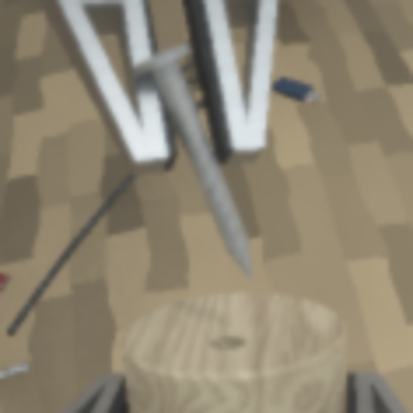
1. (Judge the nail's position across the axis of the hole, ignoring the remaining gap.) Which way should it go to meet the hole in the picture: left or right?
Left
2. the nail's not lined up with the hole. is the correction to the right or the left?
to the left
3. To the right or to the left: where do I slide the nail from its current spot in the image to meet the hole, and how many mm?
To the left, 4.1 mm
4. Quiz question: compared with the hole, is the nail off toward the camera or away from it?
Toward it
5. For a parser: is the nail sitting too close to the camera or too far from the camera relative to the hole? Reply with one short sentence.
It is too close to the camera.
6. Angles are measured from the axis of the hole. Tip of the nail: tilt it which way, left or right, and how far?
18° to the left
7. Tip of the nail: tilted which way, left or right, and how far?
18° to the right
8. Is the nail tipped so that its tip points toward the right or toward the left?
Its tip points toward the right.
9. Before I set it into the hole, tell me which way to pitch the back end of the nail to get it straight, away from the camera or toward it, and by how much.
Away from the camera by 6°
